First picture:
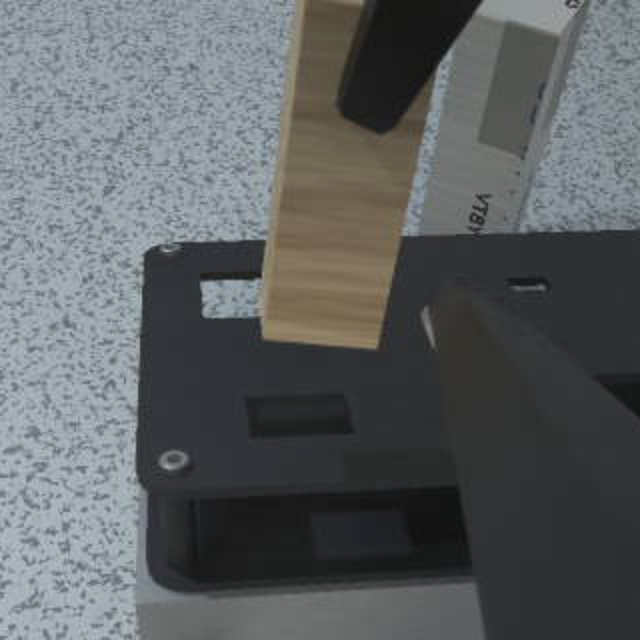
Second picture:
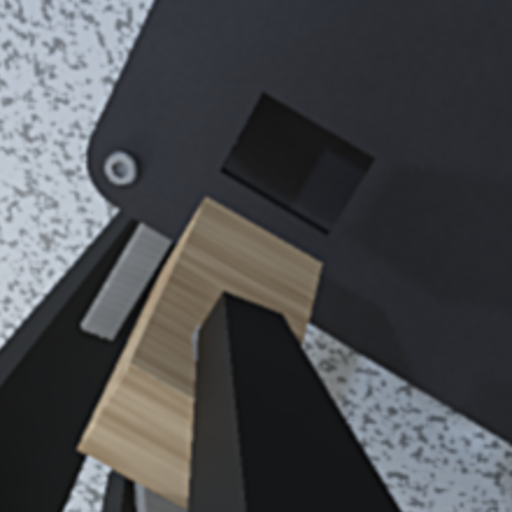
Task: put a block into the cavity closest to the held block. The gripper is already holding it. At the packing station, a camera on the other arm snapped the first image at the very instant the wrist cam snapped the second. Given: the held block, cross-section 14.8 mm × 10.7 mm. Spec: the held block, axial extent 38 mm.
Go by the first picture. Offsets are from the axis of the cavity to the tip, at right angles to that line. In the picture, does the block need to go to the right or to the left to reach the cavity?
It needs to go to the left.
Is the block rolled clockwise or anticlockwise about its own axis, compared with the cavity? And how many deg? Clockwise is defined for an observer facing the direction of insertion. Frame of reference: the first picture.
Clockwise, 2°
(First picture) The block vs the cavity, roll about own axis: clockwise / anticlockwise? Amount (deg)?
Clockwise, 2°
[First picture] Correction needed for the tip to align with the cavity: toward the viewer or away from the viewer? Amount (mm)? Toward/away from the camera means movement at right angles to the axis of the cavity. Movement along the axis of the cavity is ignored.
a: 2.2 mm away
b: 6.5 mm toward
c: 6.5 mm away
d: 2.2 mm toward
c
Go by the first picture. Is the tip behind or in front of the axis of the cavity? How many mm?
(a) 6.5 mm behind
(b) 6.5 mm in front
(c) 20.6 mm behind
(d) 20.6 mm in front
b
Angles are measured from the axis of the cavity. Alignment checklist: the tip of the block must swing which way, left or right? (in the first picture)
right
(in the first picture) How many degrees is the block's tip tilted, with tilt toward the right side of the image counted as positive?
-7°
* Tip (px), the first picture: [316, 325]
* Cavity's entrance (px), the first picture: [299, 414]
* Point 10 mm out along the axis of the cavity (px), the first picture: [300, 355]
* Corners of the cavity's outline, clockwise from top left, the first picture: [244, 396], [344, 392], [356, 433], [250, 438]
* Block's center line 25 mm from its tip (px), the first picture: [349, 126]
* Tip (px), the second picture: [240, 267]
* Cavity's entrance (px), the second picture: [295, 165]
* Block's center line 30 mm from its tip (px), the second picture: [191, 403]
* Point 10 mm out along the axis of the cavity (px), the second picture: [277, 191]
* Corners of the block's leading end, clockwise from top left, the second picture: [206, 196], [322, 263], [273, 334], [161, 271]
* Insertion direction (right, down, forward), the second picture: [0.32, -0.46, 0.83]
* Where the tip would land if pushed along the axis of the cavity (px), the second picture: [276, 214]
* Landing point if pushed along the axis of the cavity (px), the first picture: [311, 439]
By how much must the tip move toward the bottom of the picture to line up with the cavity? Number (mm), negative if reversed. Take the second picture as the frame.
-6.5
